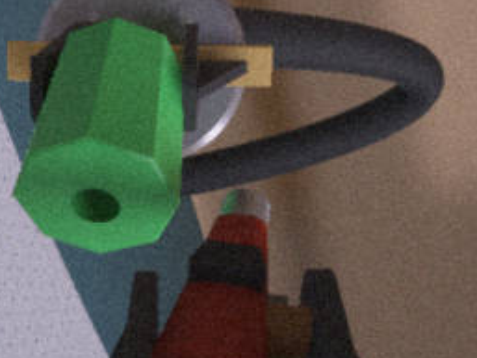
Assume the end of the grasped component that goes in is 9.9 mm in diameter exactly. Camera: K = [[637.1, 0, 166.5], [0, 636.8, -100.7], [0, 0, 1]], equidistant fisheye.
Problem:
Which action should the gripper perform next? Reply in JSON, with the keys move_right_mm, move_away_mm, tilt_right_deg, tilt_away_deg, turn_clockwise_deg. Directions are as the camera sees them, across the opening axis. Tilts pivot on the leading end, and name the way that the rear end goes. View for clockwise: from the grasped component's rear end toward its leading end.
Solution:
{"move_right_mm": -31.1, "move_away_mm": 5.1, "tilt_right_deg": 11, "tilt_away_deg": 0, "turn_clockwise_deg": 0}
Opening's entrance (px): (95, 206)
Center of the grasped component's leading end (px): (246, 204)
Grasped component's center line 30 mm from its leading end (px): (221, 319)
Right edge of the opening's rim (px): (120, 208)
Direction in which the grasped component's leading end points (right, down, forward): [0.23, -0.30, 0.93]
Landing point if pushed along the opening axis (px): (245, 197)
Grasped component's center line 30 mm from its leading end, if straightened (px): (254, 322)
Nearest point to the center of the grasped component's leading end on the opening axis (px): (93, 212)
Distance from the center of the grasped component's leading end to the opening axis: 32 mm
